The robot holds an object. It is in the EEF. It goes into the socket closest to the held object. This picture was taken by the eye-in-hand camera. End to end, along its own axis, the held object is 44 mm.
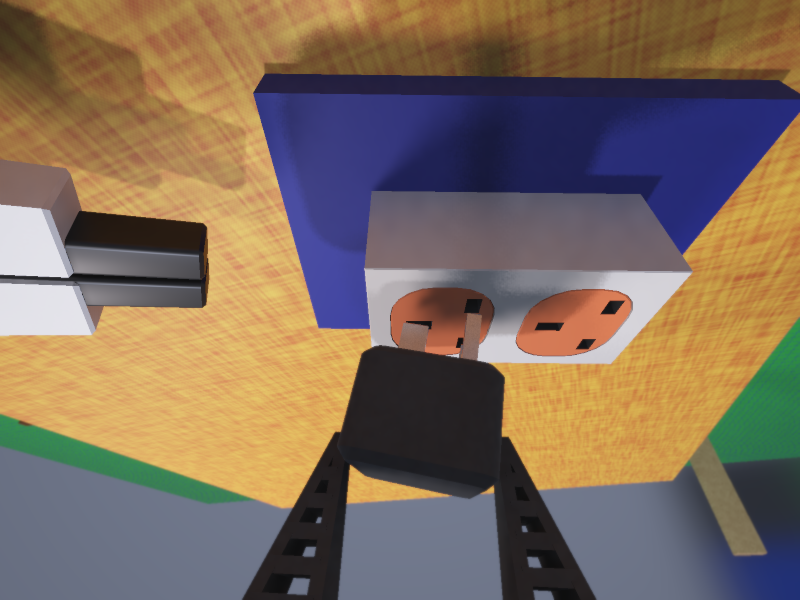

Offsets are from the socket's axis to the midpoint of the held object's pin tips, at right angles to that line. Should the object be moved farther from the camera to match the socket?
Yes

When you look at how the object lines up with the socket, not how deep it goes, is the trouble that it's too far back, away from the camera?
No

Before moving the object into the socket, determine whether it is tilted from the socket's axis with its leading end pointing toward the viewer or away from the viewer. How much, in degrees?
Toward, 8°

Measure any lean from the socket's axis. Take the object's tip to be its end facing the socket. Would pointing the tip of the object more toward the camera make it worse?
Yes

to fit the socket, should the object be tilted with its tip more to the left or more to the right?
left

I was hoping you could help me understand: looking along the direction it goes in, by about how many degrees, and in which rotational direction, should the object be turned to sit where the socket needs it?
3° clockwise

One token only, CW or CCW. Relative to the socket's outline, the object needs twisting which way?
CW

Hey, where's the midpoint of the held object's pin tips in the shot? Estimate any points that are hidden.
(439, 329)

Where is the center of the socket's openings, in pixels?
(440, 325)

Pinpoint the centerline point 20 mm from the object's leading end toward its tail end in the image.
(429, 390)

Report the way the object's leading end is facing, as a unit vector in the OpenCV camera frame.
[0.20, -0.85, 0.50]

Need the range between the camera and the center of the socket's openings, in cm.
13.0 cm

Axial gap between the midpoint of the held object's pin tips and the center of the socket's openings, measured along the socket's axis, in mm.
7.2 mm

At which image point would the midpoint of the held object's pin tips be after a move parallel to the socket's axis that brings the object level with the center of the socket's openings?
(438, 311)

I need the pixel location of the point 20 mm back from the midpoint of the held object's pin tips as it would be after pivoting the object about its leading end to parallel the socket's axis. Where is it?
(443, 388)
